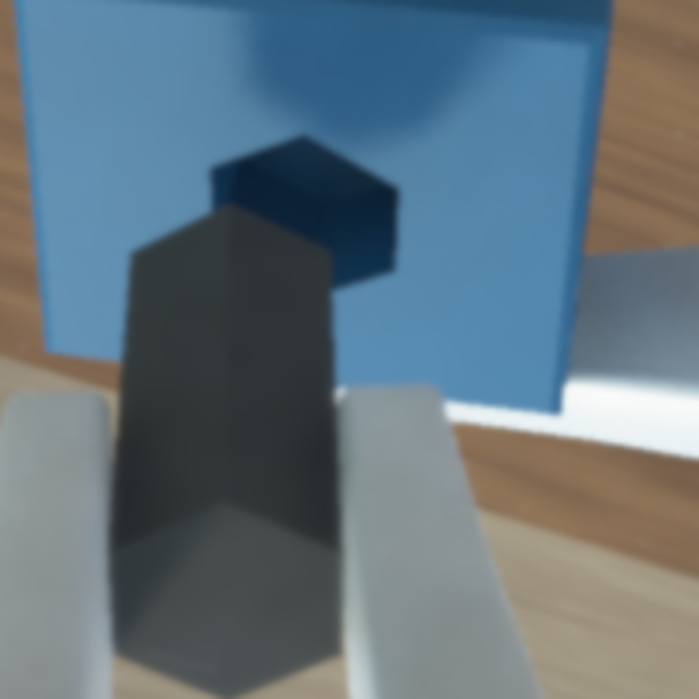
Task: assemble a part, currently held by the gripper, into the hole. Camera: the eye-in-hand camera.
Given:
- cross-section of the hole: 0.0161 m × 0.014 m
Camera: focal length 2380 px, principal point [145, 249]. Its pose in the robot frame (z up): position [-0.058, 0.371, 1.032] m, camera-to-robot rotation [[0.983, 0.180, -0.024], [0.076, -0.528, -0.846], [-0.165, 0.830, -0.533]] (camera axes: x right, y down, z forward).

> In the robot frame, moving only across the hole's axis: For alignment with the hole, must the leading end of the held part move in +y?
no
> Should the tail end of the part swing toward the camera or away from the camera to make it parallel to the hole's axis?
away
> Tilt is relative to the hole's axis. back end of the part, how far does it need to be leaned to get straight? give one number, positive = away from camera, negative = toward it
+9°
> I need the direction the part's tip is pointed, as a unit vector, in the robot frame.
[-0.08, -0.40, -0.91]
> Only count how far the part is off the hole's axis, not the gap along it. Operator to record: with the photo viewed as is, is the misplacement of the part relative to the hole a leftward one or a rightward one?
Leftward
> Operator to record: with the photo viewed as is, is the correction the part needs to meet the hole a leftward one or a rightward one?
Rightward
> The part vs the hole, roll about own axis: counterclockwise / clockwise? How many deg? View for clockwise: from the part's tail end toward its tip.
1° counterclockwise
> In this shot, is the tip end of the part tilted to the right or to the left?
It's tilted to the left.
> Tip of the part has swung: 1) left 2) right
1
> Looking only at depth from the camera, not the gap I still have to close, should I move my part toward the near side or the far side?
Toward the far side.
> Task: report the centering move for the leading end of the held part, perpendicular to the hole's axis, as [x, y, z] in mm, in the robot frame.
[3.3, -2.4, 0.9]
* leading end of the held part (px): [231, 298]
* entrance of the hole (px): [303, 219]
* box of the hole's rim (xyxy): [210, 138, 399, 297]
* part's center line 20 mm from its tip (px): [227, 485]
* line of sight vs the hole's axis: 41°
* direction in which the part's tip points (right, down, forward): [0.04, -0.56, 0.82]
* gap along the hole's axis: 12.7 mm
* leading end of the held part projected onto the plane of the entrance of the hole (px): [264, 183]
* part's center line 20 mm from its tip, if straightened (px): [170, 508]
